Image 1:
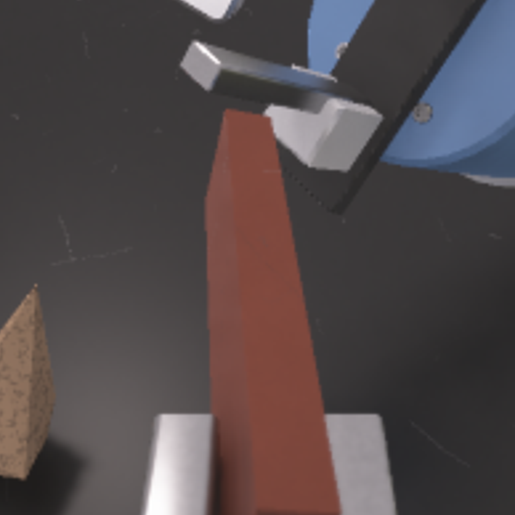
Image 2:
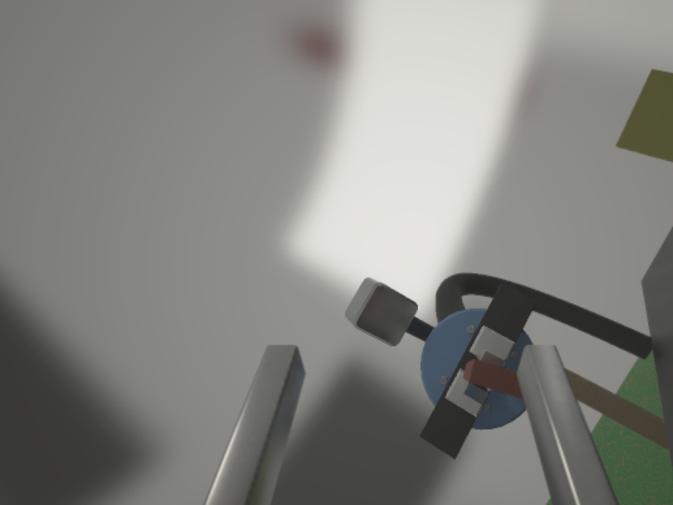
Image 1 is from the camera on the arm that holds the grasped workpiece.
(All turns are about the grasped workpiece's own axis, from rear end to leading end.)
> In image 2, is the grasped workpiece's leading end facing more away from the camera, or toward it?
toward

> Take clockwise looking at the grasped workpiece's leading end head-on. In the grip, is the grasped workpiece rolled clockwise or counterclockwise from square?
counterclockwise
